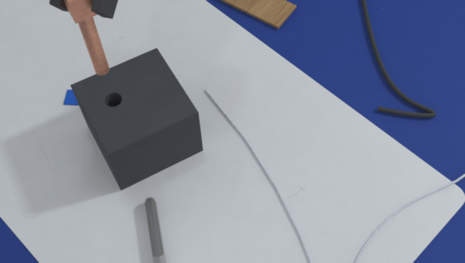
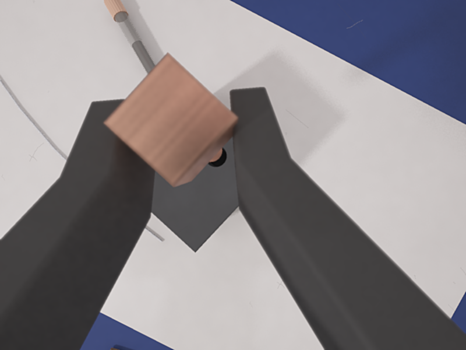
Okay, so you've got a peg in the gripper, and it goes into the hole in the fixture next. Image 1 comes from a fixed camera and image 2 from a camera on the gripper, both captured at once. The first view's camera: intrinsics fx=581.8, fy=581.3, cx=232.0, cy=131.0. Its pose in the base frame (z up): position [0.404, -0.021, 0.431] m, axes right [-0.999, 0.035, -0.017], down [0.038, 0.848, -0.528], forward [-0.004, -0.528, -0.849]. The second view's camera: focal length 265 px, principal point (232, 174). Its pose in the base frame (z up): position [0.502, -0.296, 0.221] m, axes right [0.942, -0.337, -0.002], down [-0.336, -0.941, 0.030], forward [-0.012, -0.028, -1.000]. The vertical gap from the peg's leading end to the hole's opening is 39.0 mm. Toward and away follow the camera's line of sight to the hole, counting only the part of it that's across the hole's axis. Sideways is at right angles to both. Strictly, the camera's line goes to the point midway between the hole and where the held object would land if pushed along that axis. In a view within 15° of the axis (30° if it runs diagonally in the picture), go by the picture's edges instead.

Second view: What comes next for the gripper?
It's lined up and straight, so guide it straight in.
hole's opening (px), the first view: (113, 99)
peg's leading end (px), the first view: (102, 69)
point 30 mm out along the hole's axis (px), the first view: (105, 76)
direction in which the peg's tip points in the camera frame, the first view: [0.02, 0.53, 0.85]
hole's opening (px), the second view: (215, 156)
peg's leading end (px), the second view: (210, 150)
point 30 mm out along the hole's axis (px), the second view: (211, 153)
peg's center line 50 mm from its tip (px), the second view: (195, 138)
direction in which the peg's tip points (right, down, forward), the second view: [0.00, -0.03, 1.00]
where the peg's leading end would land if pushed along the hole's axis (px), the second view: (216, 154)
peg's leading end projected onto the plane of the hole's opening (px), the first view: (112, 100)
